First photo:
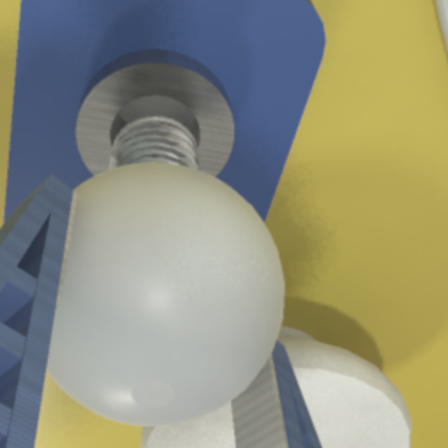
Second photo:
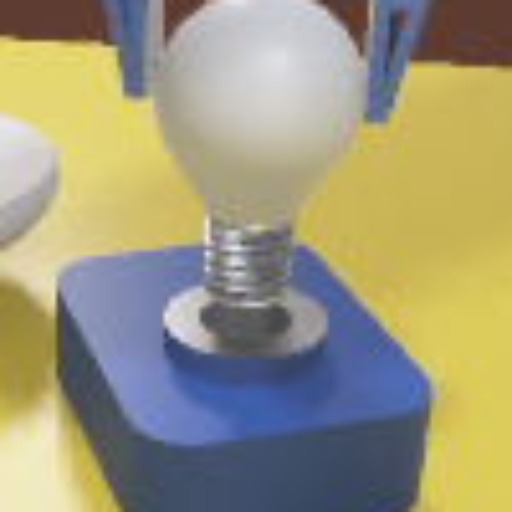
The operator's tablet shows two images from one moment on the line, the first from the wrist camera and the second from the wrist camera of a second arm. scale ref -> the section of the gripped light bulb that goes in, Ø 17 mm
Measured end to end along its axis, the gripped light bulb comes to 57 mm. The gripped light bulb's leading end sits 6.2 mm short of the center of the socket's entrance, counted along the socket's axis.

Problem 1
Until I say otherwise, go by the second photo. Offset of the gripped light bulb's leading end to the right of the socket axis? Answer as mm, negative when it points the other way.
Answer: 0.0

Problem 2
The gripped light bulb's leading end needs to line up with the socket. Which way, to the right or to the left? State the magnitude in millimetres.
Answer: 0.0 mm

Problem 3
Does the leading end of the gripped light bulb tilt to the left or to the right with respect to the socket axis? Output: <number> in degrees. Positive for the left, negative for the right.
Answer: 0
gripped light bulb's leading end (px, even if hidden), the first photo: (155, 152)
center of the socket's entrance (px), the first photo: (155, 136)
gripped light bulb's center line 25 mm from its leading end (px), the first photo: (154, 233)
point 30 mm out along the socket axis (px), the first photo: (154, 228)
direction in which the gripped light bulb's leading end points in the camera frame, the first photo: [0.00, -0.58, 0.81]
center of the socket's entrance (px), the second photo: (245, 318)
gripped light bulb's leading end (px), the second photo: (247, 289)
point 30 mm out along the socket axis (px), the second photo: (253, 174)
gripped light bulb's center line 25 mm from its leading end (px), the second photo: (254, 168)
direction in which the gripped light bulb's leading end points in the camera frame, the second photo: [0.03, 0.86, 0.50]
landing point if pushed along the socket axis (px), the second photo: (245, 318)
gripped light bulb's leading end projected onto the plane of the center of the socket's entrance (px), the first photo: (155, 136)

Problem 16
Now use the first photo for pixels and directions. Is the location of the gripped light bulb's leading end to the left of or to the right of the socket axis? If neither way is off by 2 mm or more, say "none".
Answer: none
